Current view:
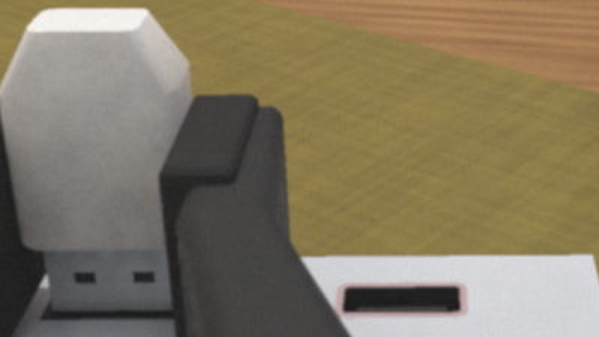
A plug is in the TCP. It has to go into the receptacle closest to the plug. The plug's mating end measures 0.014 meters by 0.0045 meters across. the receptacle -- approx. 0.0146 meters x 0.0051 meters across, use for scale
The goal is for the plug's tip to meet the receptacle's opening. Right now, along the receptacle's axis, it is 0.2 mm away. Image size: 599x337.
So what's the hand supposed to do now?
It's lined up and straight, so slide it straight in.
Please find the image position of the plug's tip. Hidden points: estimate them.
(124, 300)
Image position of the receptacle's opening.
(125, 301)
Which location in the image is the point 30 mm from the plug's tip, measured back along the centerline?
(90, 38)
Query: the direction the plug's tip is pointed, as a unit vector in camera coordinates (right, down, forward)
[0.01, 0.92, 0.39]
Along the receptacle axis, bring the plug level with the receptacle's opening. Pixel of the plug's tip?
(124, 301)
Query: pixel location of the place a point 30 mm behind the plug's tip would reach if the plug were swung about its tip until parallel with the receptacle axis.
(91, 38)
